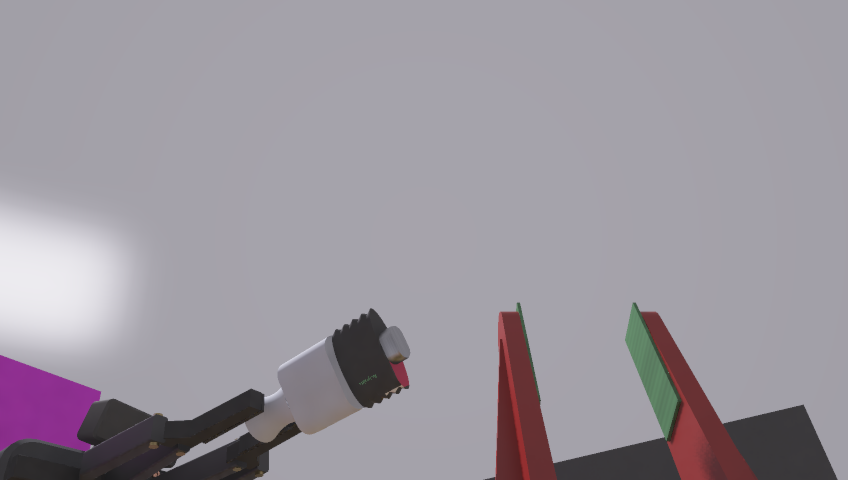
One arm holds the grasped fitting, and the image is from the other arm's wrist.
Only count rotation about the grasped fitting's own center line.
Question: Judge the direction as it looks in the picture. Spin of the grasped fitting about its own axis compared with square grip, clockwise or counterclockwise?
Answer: Counterclockwise

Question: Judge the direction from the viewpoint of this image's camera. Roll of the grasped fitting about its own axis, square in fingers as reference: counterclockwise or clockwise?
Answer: Counterclockwise

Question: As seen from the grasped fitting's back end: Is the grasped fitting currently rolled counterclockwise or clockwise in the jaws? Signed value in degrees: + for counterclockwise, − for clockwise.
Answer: -30.5

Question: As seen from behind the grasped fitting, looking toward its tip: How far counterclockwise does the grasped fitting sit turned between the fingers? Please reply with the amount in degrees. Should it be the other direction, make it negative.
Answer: -30.5
